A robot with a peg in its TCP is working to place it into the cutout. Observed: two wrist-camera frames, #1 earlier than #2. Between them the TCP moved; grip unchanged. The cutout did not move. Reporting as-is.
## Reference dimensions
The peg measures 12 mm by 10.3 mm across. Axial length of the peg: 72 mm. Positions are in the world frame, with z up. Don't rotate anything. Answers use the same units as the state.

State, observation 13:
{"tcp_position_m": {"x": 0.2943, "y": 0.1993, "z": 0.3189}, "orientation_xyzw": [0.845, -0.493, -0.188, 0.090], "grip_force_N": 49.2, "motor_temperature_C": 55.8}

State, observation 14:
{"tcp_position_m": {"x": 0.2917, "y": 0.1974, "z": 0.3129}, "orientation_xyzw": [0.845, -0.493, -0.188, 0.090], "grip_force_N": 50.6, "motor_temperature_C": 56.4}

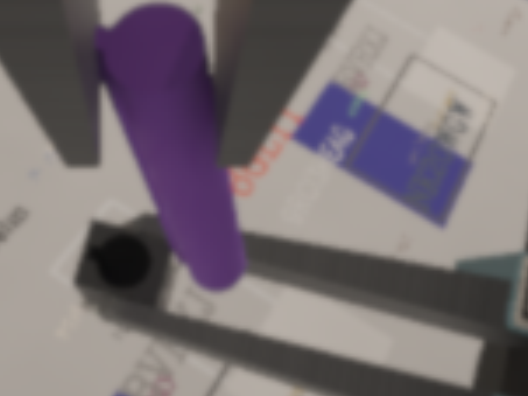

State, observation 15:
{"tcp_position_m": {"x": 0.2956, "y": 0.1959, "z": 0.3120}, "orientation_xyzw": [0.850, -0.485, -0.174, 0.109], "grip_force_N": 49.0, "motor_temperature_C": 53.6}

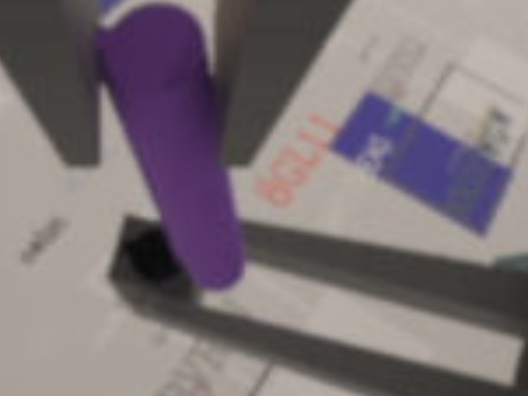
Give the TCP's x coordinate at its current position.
0.2956

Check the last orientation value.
[0.850, -0.485, -0.174, 0.109]

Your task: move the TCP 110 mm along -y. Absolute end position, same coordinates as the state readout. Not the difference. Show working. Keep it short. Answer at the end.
Now at {"x": 0.2956, "y": 0.1959, "z": 0.3120}
Move by {"x": 0.0000, "y": -0.1100, "z": 0.0000}
x: 0.2956 + 0.0000 = 0.2956
y: 0.1959 - 0.1100 = 0.0859
z: 0.3120 + 0.0000 = 0.3120
Answer: {"x": 0.2956, "y": 0.0859, "z": 0.3120}
